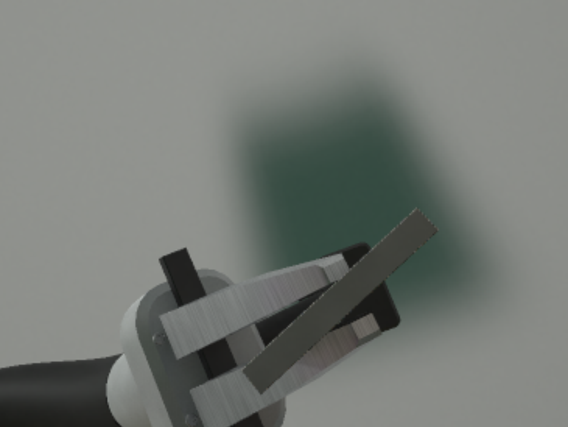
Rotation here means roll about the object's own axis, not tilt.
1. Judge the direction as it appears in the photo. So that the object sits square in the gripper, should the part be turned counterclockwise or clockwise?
clockwise

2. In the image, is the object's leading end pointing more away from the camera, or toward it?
toward

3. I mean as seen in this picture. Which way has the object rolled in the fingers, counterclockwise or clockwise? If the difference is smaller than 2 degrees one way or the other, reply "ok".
counterclockwise

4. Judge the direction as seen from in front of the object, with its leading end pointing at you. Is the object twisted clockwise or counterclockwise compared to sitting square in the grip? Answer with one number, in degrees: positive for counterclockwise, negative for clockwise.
16

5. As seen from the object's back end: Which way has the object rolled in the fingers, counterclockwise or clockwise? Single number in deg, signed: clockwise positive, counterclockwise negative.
16
